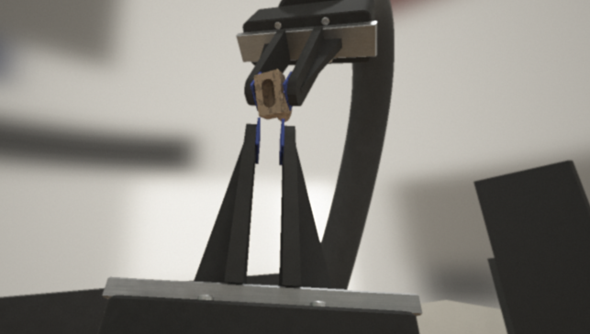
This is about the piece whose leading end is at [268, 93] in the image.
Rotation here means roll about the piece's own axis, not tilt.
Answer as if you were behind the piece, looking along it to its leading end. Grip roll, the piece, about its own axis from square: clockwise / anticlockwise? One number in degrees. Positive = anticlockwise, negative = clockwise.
-13

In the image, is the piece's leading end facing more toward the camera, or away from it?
Toward
